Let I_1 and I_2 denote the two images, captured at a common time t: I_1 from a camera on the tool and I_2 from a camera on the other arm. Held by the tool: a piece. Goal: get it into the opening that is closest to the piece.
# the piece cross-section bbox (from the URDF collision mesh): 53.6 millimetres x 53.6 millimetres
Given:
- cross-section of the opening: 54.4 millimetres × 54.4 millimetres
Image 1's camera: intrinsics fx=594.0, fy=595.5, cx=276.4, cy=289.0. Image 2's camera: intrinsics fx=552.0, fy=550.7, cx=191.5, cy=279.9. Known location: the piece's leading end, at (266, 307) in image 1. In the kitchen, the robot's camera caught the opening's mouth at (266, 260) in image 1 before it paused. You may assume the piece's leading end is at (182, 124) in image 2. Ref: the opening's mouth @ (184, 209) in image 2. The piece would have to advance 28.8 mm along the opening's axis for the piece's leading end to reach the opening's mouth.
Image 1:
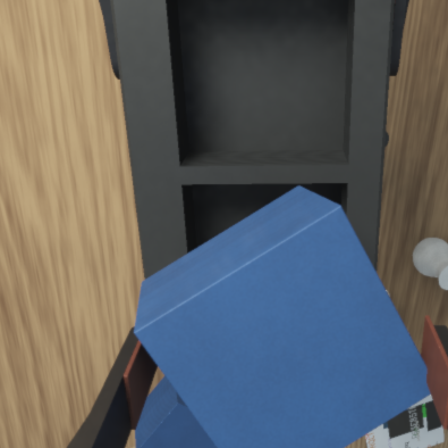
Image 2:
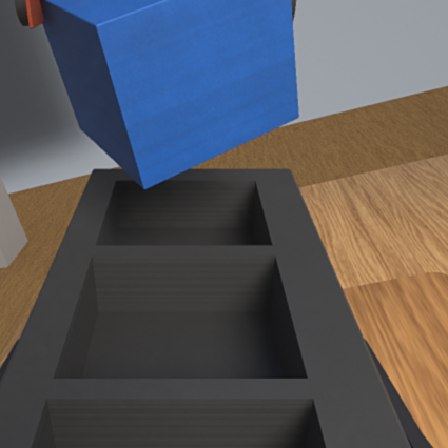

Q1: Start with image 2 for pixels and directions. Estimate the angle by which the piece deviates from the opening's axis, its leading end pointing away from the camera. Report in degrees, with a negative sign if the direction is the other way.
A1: 10.1
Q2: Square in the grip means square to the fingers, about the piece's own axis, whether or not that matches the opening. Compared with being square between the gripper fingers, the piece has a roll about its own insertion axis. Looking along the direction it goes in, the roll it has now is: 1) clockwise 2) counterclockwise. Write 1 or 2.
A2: 2
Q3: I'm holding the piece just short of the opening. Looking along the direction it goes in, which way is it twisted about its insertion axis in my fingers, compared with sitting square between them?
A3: Counterclockwise
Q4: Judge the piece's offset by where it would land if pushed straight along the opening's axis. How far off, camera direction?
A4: 3 mm too far from the camera.
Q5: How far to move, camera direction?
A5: 3 mm toward the camera.
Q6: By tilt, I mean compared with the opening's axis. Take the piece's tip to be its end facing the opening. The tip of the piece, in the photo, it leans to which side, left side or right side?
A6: right
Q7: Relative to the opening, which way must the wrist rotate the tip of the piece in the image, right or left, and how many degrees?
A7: Left, 11.2 degrees
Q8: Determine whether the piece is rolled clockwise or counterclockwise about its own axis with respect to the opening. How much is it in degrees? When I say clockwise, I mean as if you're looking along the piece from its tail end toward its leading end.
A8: Counterclockwise, 28.4°
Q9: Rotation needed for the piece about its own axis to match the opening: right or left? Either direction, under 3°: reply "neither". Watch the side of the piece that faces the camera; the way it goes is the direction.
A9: Left
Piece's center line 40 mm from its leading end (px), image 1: (292, 355)
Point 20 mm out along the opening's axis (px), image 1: (264, 285)
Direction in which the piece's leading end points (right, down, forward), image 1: [-0.18, -0.27, 0.95]
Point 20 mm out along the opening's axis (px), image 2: (184, 153)
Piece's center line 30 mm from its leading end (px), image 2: (161, 29)
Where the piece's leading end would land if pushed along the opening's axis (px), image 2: (182, 205)
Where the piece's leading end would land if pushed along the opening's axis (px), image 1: (268, 268)
